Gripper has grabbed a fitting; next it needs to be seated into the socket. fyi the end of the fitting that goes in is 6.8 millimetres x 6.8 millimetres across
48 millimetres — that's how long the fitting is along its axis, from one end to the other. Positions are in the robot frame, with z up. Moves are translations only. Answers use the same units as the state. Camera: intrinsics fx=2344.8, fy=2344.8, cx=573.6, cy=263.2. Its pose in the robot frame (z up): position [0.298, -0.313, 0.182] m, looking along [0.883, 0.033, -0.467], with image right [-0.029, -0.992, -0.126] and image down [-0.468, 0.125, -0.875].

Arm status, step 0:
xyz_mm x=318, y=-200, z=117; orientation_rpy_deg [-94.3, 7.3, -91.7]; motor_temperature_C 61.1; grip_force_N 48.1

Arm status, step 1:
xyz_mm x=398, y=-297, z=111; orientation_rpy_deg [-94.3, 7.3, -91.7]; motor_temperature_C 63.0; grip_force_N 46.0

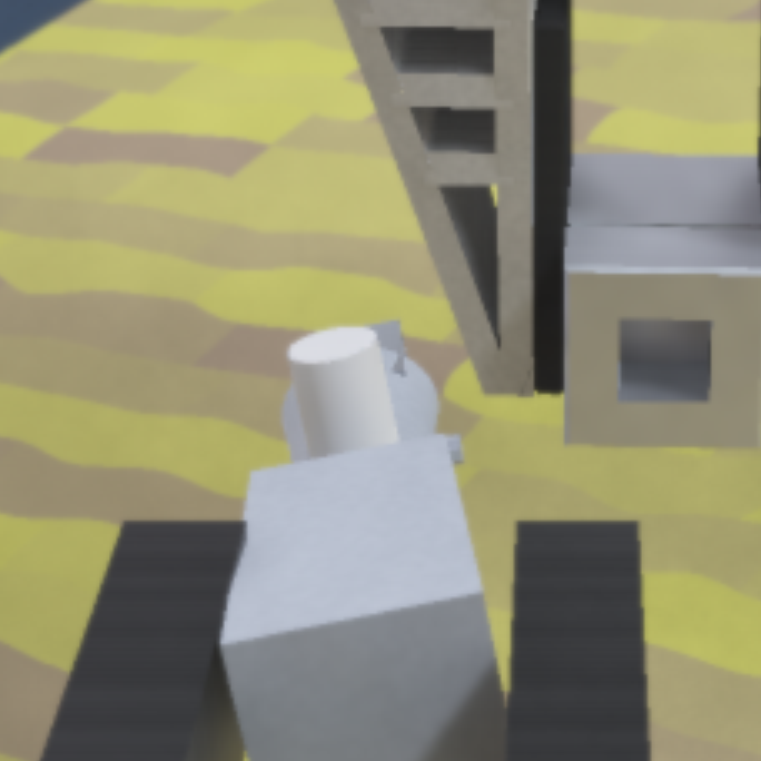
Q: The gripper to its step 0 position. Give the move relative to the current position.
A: x=-80, y=97, z=6
